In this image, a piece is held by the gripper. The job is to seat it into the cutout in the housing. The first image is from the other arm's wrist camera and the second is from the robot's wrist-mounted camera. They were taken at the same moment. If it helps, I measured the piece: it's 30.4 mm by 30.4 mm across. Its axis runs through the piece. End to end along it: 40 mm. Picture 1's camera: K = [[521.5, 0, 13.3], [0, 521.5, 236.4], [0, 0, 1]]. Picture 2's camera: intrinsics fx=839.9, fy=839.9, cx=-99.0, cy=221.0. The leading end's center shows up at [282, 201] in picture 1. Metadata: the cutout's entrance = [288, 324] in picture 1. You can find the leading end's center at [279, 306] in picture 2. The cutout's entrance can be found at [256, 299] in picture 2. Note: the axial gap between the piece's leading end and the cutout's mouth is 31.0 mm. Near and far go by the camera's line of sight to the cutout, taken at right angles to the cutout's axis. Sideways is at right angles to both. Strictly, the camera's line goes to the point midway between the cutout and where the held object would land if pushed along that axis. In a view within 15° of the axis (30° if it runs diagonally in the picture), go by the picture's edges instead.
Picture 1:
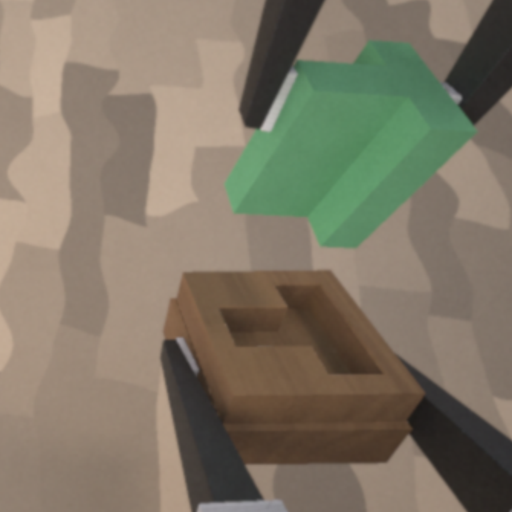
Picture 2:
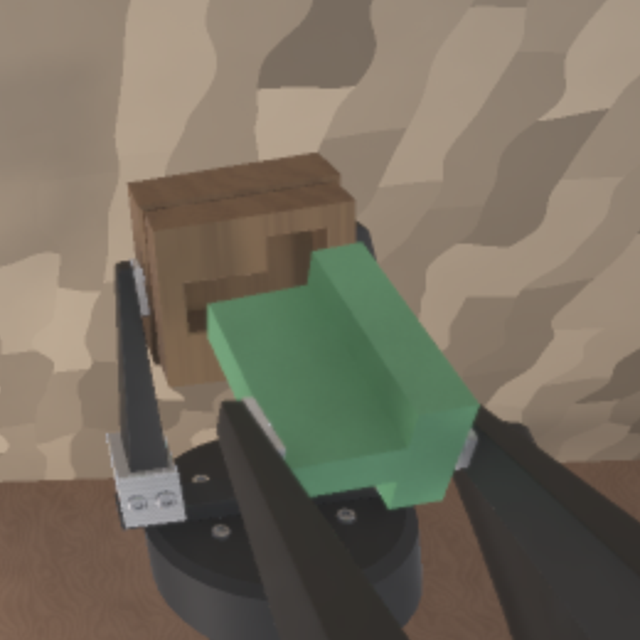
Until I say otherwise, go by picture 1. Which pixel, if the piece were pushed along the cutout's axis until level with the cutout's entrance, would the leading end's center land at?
[253, 285]
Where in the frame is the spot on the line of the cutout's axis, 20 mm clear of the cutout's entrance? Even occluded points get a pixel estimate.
[311, 271]
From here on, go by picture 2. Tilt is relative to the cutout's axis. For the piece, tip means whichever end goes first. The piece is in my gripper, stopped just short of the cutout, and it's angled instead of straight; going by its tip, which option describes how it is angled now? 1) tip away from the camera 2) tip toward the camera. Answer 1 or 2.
2
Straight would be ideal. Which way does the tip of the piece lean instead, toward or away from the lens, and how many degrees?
Toward the lens, 18°
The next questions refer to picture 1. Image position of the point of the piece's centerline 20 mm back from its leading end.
[321, 148]
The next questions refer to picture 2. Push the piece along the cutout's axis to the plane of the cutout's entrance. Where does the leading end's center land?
[238, 243]
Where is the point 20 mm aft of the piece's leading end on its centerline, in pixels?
[320, 380]
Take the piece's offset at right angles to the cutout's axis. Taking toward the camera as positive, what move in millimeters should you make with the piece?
-17.0 mm
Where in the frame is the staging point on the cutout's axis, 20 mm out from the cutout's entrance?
[282, 342]
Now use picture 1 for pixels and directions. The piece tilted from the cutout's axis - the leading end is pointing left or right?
Left
